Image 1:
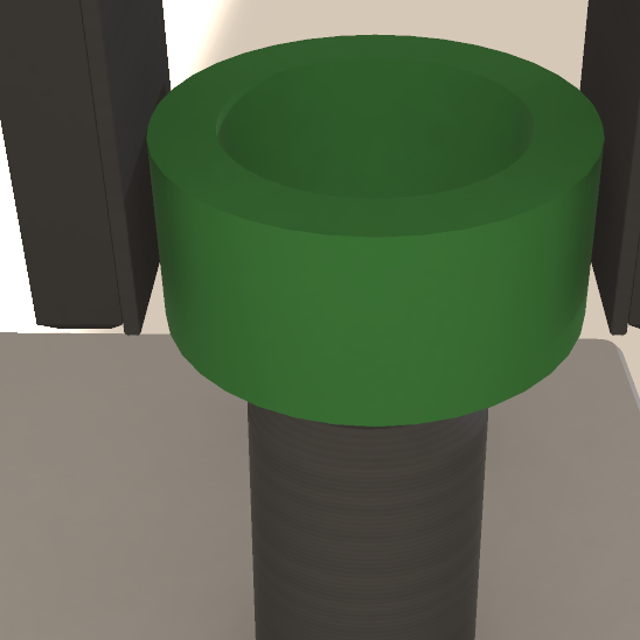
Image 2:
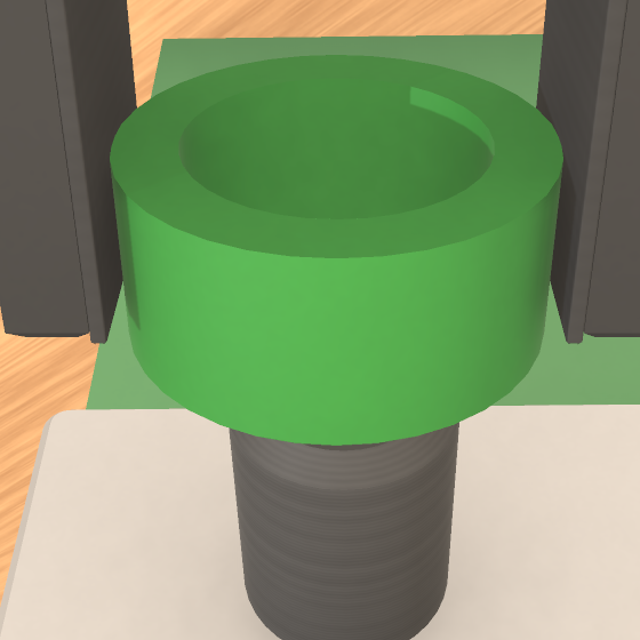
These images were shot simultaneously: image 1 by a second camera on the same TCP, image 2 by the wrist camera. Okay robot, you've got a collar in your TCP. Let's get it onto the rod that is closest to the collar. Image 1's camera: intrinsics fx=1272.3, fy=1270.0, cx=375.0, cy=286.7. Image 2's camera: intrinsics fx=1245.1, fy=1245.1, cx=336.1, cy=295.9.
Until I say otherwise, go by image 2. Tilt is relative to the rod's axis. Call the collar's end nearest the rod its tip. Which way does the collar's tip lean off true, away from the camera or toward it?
Toward
